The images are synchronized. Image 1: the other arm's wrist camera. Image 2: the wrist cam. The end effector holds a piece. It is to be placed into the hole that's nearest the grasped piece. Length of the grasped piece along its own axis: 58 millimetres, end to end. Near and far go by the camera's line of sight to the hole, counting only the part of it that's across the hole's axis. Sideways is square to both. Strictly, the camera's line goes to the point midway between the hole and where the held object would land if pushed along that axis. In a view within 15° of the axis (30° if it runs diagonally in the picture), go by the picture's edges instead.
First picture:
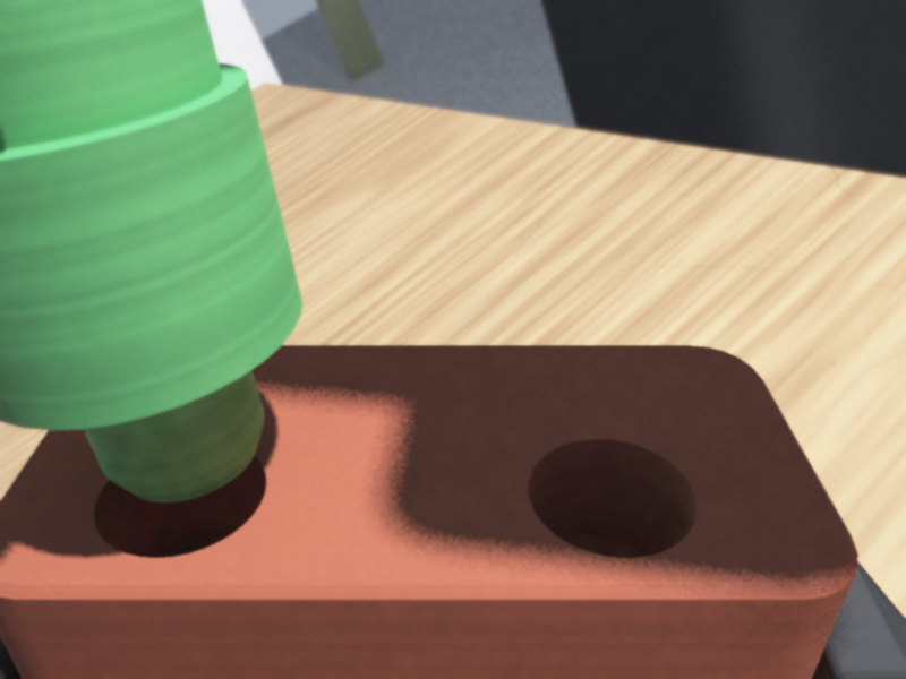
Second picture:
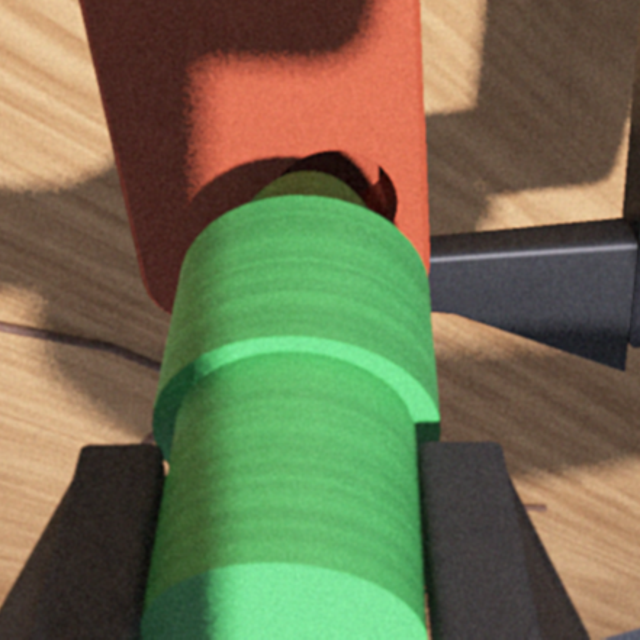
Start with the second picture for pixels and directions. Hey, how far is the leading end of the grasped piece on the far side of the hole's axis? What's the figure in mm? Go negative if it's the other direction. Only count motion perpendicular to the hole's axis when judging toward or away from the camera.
-0.1
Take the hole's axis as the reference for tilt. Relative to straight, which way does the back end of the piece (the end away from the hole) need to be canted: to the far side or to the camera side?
Camera side
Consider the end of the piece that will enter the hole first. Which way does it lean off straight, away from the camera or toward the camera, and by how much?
Toward the camera, 7°
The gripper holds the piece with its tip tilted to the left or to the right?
The tip is tilted to the right.
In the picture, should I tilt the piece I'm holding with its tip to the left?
Yes
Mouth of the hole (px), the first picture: [182, 493]
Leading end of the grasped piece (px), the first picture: [192, 457]
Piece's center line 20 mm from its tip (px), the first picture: [129, 287]
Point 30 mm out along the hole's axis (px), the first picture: [110, 221]
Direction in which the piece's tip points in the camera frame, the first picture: [0.11, 0.85, 0.51]
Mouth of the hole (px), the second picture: [334, 205]
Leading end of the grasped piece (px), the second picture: [308, 211]
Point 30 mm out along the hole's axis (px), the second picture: [338, 354]
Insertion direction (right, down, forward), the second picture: [0.01, -0.53, 0.85]
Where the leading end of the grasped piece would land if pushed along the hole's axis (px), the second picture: [308, 204]
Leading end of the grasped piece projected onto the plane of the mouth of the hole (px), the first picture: [195, 470]
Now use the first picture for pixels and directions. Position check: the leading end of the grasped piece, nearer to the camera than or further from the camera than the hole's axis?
Further
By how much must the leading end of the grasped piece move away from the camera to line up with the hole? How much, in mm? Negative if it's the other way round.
-2.9
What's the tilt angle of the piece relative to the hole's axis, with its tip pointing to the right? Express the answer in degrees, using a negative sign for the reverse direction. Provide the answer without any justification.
+5
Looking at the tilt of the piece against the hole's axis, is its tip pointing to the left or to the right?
Right
